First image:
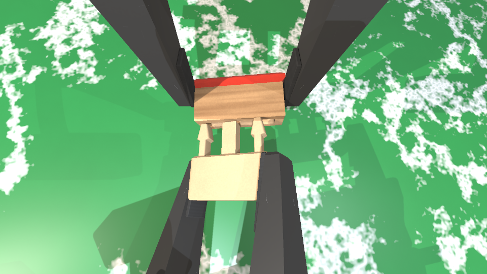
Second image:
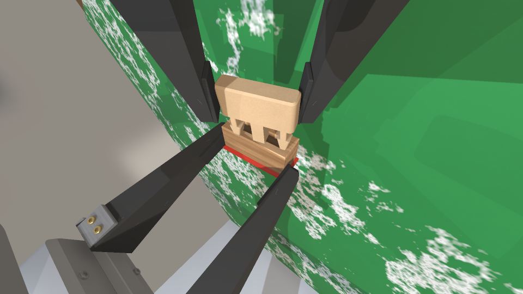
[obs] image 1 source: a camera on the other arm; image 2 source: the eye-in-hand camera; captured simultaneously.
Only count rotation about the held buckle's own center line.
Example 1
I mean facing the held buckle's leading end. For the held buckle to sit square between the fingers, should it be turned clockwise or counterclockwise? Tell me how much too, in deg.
clockwise, 22°

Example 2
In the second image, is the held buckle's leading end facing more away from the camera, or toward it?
away

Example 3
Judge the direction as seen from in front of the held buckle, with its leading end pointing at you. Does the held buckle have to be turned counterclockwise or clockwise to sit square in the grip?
clockwise
